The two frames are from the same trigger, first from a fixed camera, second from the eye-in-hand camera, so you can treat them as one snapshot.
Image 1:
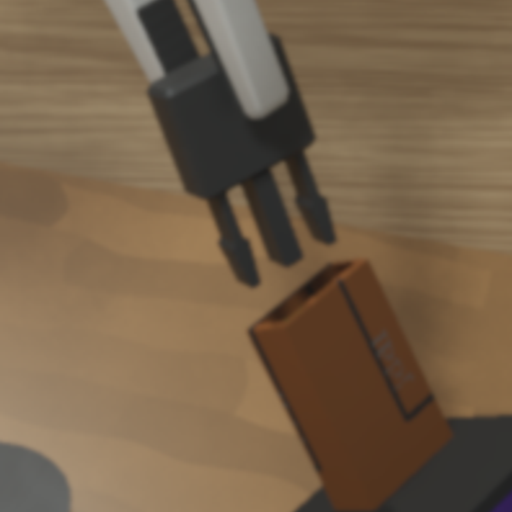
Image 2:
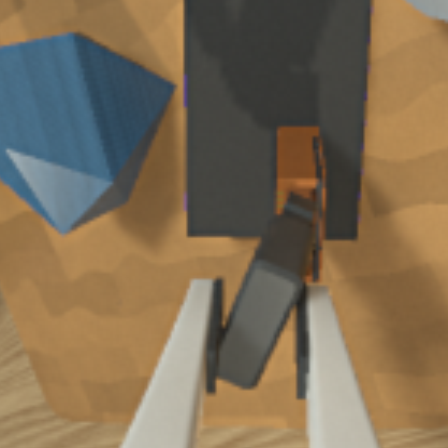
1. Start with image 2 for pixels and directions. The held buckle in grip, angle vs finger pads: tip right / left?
right
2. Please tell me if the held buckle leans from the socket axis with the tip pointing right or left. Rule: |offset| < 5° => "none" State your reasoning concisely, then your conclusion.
Tip at [287, 234]
30 mm back along its center line: [262, 303]
If it were straight, that would be at [289, 307]
The difference has a component of 26.8 px left
At about 5.84 px/mm, that's 26.8 / 5.84 = 4.6 mm
Its back end leans asin(4.6 / 30) = 9° that way, so its tip points right
=> right
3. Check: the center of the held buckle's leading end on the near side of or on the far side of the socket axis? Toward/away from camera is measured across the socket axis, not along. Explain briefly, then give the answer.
Image 2: tip at [287, 234], socket at [299, 232]
Image 1: tip at [287, 261], socket at [306, 292]
Let g be the gap along the axis, d the offset away from image 2's camera, and s the offset to the right in image 2
s ≈ -2.5 mm
In image 2 it looks 0.4 mm out along the axis: 0.41 g + 0.91 d + 0.02 s = 0.4
In image 1 it looks 6.4 mm out along the axis: 0.96 g + 0.2 d + 0.21 s = 6.4
Solving: g = 7.8 mm, d = -3.0 mm
=> near side
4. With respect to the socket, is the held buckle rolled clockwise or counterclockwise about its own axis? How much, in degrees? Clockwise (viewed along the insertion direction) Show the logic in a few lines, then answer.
Across its tip, its midline runs from [274, 228] to [301, 240]
Matched to the socket, that would run from [273, 233] to [302, 236]
So it's rolled about 20° clockwise
=> 20° clockwise
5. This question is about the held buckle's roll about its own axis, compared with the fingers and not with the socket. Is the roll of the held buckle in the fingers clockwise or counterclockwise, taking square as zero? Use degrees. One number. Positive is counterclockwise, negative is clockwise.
-18
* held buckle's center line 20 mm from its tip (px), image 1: [249, 160]
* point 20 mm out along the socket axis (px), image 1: [258, 194]
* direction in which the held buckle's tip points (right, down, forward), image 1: [0.32, 0.87, 0.37]
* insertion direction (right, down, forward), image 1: [0.42, 0.87, 0.25]
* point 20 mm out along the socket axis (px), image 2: [302, 275]
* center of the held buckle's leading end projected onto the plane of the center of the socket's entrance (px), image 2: [287, 219]
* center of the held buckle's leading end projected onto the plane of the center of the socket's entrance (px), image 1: [306, 300]
